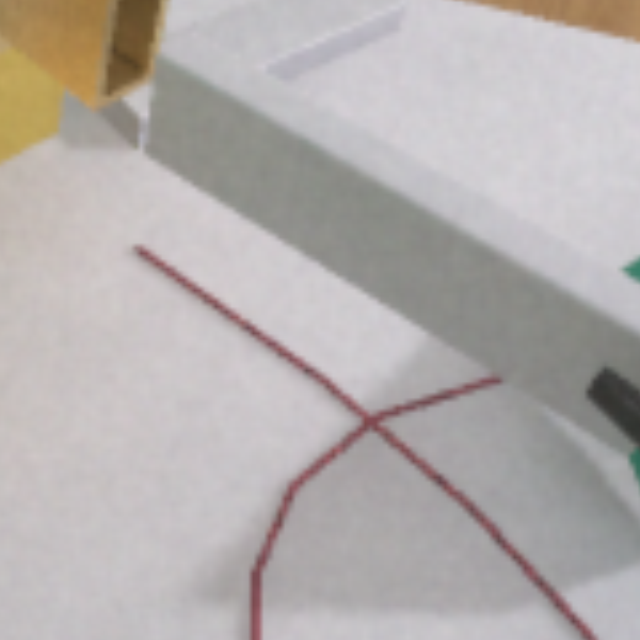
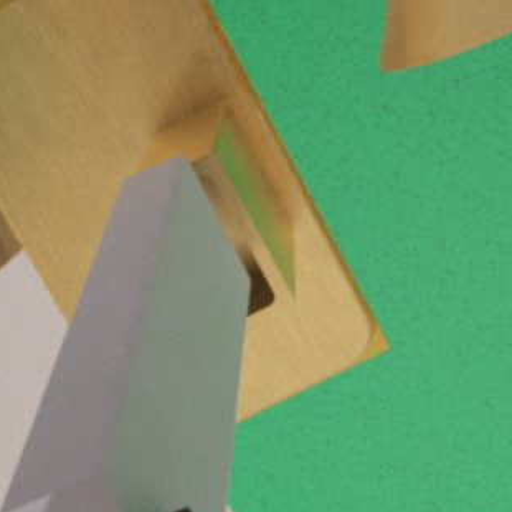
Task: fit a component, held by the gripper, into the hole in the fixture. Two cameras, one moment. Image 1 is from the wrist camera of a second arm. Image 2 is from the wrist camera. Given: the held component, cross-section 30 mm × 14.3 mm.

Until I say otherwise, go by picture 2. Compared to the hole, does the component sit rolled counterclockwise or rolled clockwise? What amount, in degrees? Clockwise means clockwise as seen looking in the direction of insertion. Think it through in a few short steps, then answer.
Across its tip, its midline runs from (153,249) to (219,219)
Matched to the hole, that would run from (154,250) to (218,218)
So it's rolled about 2° clockwise
Final answer: 2° clockwise

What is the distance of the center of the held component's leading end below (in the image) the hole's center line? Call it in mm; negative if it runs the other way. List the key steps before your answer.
Tip at (186,234), hole at (211,253)
Gap along the axis ≈ 13.5 mm
Pushed straight in, it lands at (190,218)
Its miss has a component of 35.2 px up in the image
Scale that way ≈ 4.81 px/mm
Offset = 35.2 / 4.81 = 7.3 mm
Final answer: -7.3

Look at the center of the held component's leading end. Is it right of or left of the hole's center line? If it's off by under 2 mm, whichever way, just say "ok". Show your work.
Tip at (186,234), hole at (211,253)
Gap along the axis ≈ 13.5 mm
Pushed straight in, it lands at (190,218)
Its miss has a component of 20.0 px left
Scale that way ≈ 4.95 px/mm
Offset = 20.0 / 4.95 = 4.0 mm
Final answer: left

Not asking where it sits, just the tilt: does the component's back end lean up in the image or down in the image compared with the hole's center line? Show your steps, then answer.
Tip at (186,234)
50 mm back along its center line: (162,339)
If it were straight, that would be at (167,308)
The difference has a component of 31.2 px down in the image
At about 5.86 px/mm, that's 31.2 / 5.86 = 5.3 mm
Its back end leans asin(5.3 / 50) = 6° that way, so its tip points up in the image
Final answer: down
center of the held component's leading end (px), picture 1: (169,95)
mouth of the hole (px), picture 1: (133,37)
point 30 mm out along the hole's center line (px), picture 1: (226,107)
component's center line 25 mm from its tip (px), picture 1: (253,145)
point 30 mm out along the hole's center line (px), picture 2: (203,294)
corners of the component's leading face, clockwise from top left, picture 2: (117,182), (183,151), (253,285), (188,313)
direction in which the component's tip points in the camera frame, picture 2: [0.00, -0.39, 0.92]
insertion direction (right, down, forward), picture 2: [-0.02, -0.29, 0.96]
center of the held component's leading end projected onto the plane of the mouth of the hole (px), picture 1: (129,64)
